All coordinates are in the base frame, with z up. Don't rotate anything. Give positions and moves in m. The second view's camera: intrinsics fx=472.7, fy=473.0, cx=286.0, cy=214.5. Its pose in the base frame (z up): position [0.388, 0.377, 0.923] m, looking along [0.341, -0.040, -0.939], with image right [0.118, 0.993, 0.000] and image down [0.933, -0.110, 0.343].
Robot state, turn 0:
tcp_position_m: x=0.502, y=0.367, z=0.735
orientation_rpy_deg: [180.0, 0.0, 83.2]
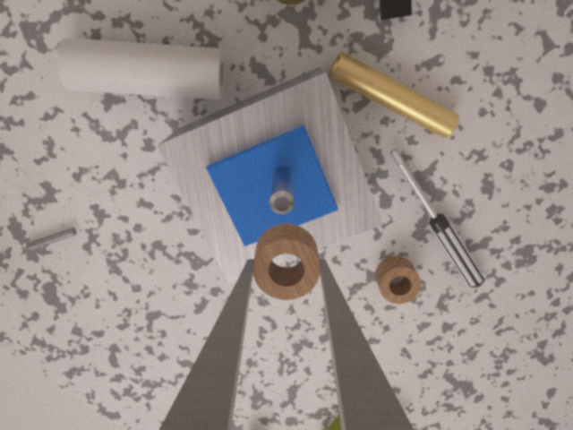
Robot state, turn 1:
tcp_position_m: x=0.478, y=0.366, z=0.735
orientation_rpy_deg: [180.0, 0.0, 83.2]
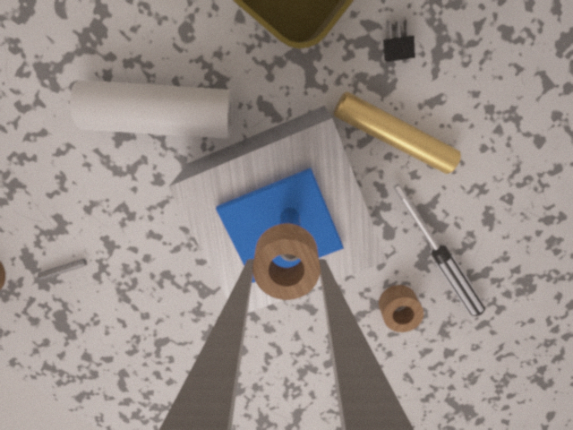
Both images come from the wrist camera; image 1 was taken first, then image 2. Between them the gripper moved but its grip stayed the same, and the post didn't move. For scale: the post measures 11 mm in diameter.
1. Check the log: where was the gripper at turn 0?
x=0.502, y=0.367, z=0.735
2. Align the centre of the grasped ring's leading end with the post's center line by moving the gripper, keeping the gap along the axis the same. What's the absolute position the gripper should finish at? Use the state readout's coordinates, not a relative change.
x=0.478, y=0.368, z=0.735
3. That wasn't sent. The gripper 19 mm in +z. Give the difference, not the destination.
x=0.000, y=0.000, z=0.019
